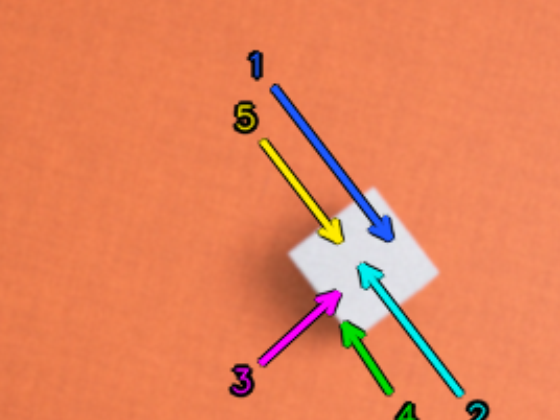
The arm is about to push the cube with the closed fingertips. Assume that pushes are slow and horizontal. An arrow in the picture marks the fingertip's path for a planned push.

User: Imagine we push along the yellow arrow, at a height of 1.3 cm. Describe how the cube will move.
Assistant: It slides along with almost no turn.
